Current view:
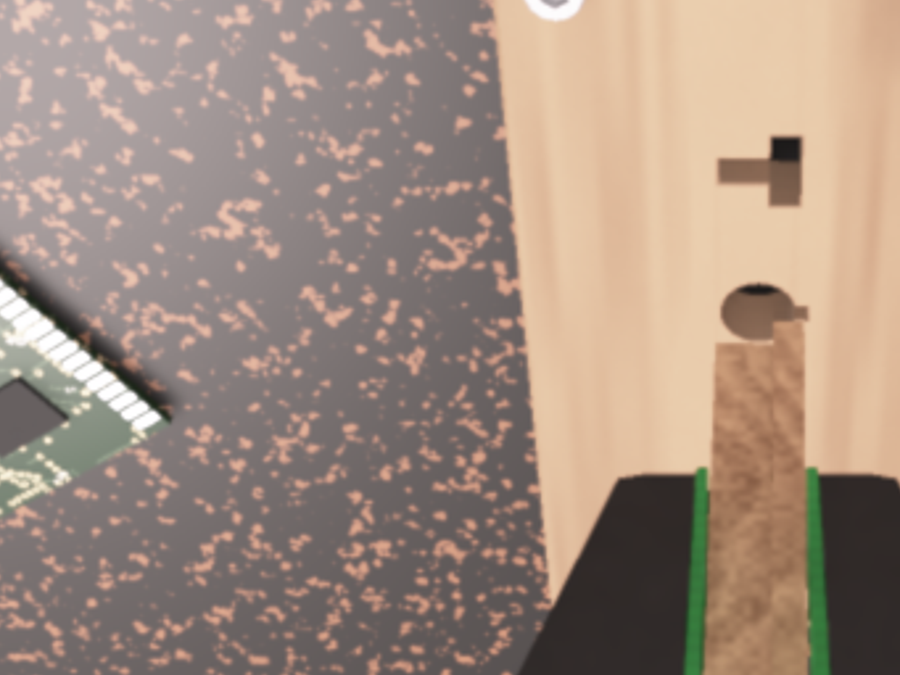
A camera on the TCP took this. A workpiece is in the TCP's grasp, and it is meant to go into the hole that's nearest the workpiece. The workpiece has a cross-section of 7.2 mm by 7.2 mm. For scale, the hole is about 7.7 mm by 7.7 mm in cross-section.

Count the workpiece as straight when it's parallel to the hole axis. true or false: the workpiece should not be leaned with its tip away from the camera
false
